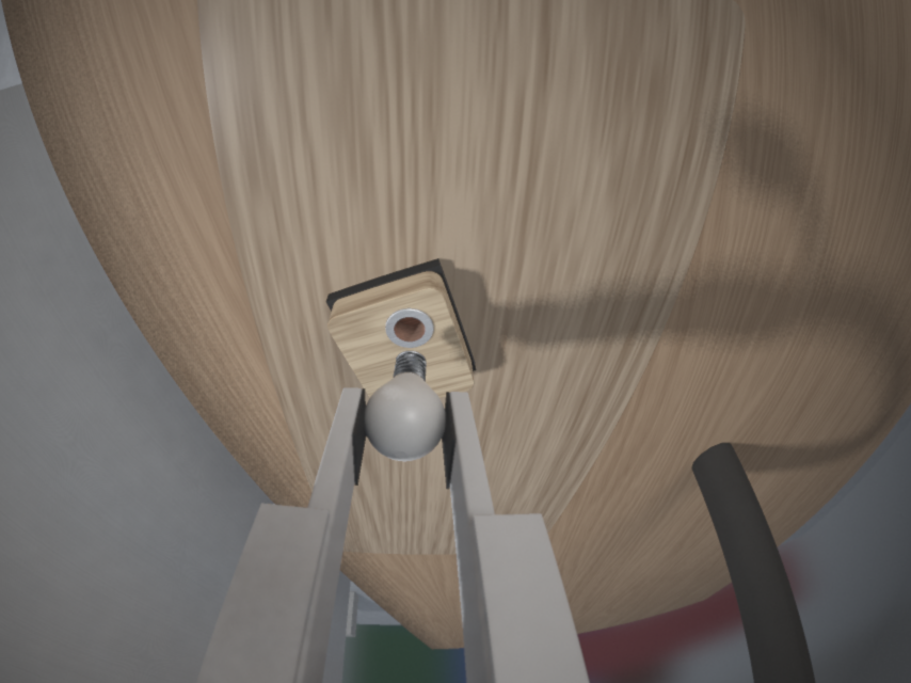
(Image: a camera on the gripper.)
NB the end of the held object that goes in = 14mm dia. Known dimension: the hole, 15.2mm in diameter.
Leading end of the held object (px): (411, 361)
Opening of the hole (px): (409, 329)
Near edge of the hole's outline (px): (409, 316)
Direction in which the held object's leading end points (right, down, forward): [0.09, -0.71, 0.69]
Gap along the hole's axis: 0.0221 m
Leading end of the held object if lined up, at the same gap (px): (408, 360)
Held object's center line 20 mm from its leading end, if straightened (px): (410, 394)
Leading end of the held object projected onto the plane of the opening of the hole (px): (411, 330)

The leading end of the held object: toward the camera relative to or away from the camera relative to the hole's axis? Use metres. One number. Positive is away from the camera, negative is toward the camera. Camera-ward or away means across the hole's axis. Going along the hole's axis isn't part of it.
0.0006

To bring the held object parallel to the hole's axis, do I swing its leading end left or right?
Left

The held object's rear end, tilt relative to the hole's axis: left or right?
Left

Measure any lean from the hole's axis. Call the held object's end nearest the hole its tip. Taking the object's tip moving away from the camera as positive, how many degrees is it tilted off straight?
-3°
